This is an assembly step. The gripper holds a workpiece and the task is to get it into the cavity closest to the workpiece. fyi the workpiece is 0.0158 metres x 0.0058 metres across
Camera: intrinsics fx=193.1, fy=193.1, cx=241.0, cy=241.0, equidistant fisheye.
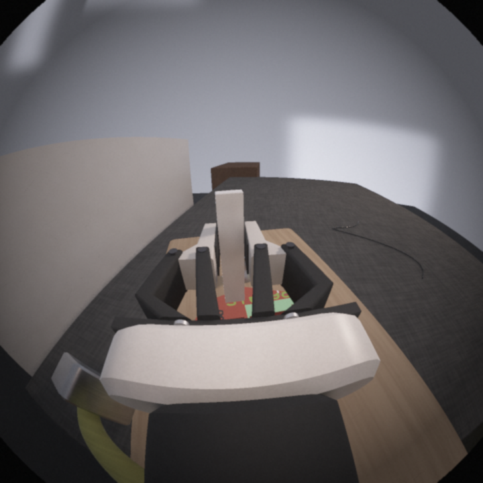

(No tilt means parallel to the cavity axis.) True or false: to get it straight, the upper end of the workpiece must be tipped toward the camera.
False
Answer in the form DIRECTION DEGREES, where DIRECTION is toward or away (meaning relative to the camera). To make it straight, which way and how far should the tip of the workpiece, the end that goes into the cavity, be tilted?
toward 5
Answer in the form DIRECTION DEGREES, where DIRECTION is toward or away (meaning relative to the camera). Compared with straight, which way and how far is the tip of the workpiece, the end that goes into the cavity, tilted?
away 5
